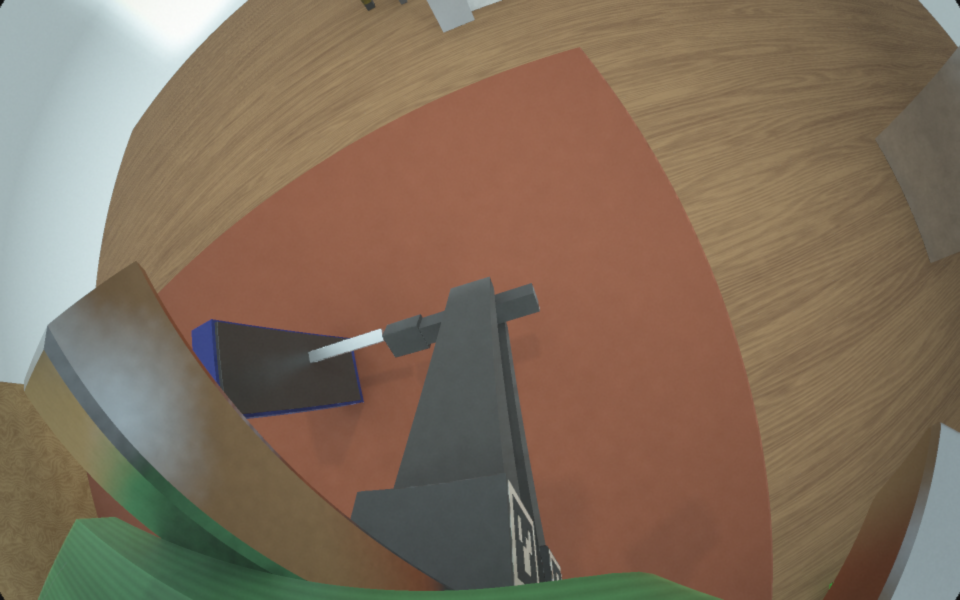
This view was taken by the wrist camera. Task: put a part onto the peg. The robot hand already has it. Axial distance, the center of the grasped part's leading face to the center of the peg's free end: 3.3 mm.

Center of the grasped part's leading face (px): [391, 341]
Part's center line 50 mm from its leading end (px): [506, 306]
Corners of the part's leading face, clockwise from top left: [386, 324], [400, 346], [395, 358], [381, 336]
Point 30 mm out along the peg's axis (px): [447, 314]
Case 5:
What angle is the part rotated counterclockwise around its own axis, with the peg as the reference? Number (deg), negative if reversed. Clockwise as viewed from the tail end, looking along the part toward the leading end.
40.8
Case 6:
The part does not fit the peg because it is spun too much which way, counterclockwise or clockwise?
counterclockwise
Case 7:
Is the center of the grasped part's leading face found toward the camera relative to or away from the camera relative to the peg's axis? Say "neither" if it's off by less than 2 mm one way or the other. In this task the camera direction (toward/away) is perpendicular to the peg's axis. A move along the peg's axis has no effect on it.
neither
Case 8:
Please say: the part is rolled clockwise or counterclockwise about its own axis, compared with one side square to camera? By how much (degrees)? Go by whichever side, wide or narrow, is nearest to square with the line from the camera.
Counterclockwise, 29.4°
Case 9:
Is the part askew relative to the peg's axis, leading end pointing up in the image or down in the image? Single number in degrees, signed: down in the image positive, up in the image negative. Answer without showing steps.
0.0
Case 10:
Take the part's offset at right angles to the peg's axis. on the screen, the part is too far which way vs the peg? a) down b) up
a
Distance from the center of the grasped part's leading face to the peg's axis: 3.8 mm
